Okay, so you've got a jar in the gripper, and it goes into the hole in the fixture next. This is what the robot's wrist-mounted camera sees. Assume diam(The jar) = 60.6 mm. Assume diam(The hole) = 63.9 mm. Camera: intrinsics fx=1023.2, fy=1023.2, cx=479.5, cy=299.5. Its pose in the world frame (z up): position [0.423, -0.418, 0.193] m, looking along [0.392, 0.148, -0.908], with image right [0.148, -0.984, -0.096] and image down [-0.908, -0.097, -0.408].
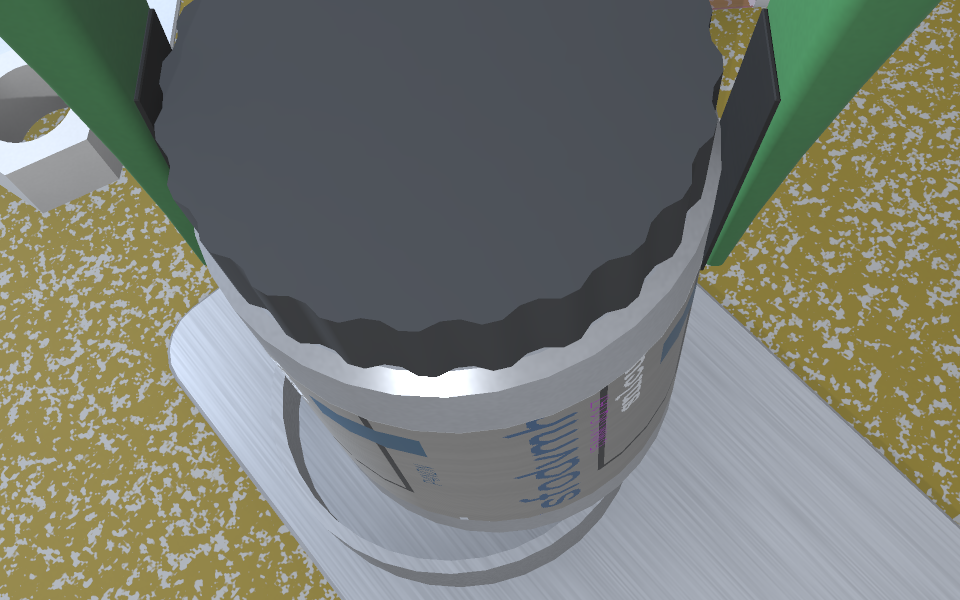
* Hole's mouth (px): (453, 383)
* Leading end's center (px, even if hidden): (498, 361)
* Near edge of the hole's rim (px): (500, 552)
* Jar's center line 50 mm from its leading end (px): (468, 226)
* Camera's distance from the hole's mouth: 18.8 cm
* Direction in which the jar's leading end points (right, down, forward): [0.10, 0.41, 0.91]
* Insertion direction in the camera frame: [0.10, 0.41, 0.91]
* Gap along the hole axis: 8 mm
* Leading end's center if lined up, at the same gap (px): (447, 367)
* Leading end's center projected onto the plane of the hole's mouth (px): (502, 377)
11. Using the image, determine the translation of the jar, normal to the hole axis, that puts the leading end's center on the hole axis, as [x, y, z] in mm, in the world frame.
[-2.2, 8.8, 0.0]
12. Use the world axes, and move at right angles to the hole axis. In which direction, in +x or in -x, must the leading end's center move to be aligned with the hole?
-x
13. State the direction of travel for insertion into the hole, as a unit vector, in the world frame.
[0.00, 0.00, -1.00]
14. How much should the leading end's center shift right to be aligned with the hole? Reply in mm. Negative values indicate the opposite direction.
-9
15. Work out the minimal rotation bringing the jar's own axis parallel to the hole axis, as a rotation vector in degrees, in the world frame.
[0, 0, 0]
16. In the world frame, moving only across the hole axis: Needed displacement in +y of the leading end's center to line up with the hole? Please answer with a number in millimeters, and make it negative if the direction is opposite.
9
